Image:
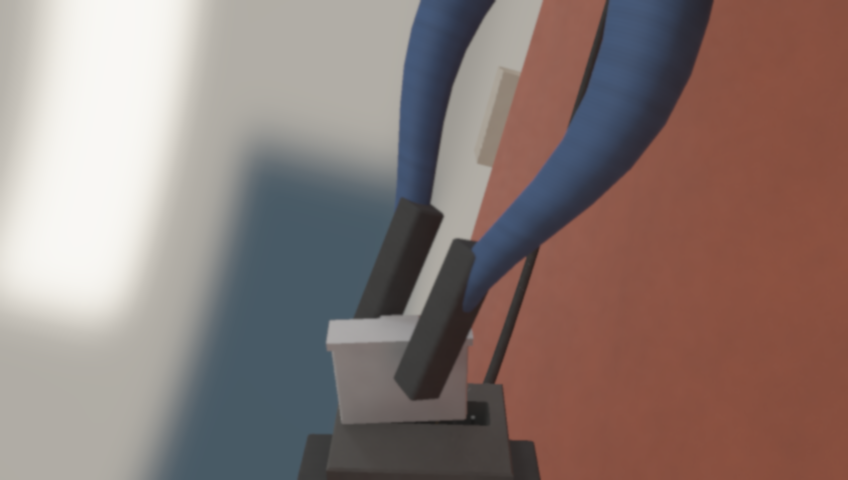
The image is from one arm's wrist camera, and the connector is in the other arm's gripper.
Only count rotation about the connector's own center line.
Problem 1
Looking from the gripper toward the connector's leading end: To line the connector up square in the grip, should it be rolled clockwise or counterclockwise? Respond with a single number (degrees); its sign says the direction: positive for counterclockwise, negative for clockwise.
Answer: 29.8
